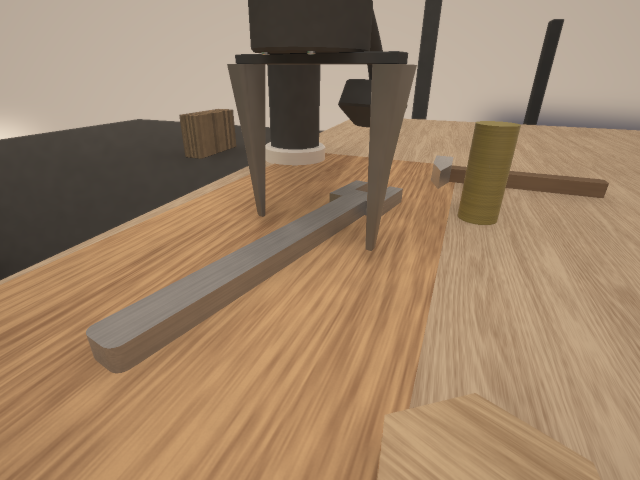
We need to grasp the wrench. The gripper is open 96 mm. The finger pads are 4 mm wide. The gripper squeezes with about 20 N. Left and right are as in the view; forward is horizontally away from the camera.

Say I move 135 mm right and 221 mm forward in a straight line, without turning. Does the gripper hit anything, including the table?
Yes
